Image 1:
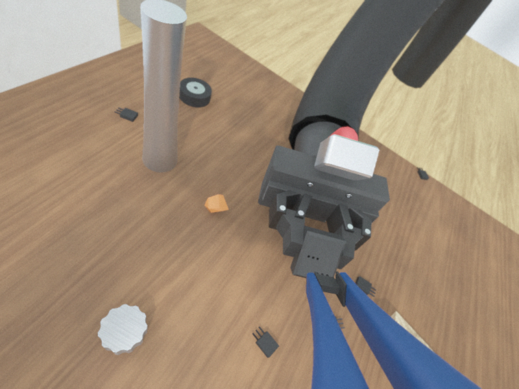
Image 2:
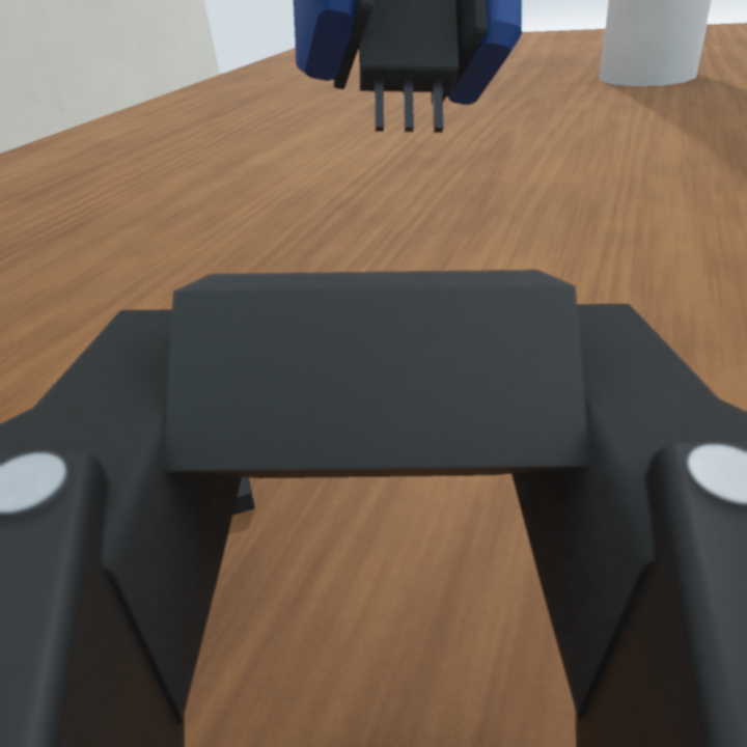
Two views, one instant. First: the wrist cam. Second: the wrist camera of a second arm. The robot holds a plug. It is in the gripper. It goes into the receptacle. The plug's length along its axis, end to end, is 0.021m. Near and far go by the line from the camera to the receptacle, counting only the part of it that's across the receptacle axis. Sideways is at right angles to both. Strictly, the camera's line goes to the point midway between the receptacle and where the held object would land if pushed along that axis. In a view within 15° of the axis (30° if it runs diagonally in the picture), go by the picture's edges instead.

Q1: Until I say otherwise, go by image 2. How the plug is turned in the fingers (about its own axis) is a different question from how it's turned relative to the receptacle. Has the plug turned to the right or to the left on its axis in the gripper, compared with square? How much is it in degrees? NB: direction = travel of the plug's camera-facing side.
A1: 13 degrees left
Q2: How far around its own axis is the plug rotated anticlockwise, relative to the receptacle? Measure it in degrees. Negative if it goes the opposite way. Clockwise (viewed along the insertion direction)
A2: 3
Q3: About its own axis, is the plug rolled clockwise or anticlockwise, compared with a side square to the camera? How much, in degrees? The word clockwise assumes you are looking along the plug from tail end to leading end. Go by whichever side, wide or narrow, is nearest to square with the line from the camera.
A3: 7 degrees anticlockwise
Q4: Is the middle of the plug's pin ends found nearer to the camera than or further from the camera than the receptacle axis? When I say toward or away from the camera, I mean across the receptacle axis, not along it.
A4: Further
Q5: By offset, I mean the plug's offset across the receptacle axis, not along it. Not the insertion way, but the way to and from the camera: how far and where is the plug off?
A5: 1.0 mm too far from the camera
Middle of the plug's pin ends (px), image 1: (322, 274)
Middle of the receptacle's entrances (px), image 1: (313, 257)
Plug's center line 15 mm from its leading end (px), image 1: (327, 285)
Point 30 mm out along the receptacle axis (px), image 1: (323, 276)
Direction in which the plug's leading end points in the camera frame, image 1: [-0.05, -0.19, 0.98]
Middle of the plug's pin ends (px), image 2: (409, 129)
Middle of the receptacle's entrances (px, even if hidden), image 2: (424, 323)
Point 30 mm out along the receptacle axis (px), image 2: (417, 78)
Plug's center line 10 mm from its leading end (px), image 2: (407, 55)
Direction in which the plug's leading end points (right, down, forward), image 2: [0.01, 0.98, -0.19]
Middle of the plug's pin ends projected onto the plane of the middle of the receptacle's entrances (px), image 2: (414, 326)
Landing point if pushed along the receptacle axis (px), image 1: (314, 259)
